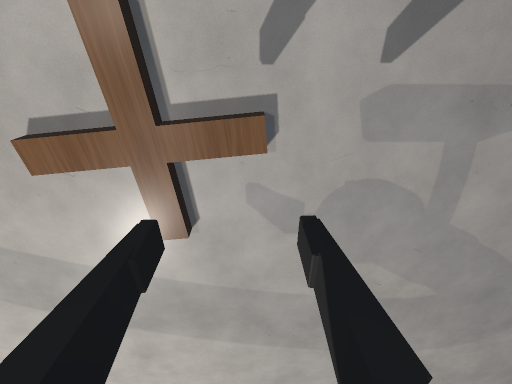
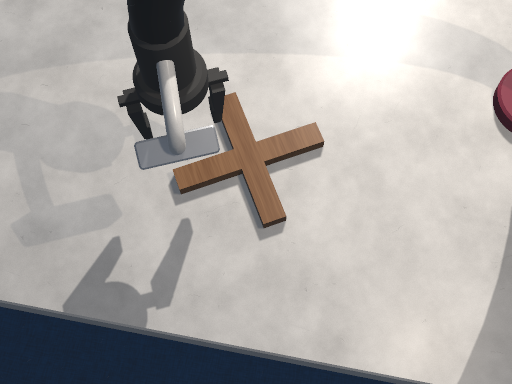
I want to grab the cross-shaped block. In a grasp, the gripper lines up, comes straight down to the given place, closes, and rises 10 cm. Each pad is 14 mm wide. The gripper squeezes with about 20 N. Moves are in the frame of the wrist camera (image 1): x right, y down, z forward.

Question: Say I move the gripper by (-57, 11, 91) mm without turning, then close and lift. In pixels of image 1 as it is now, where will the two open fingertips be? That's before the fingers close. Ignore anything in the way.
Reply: (136, 228) and (210, 226)

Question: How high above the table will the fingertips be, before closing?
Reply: 8 mm

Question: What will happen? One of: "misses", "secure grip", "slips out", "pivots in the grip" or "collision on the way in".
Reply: secure grip
